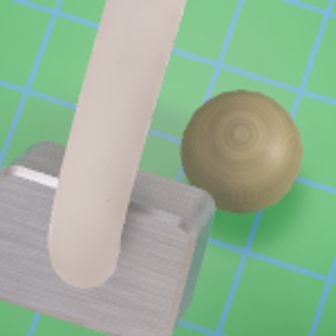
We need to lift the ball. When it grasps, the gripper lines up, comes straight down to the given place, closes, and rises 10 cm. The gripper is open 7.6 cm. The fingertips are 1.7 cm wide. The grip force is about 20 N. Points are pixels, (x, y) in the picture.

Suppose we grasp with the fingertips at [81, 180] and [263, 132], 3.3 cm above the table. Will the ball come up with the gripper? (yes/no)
no
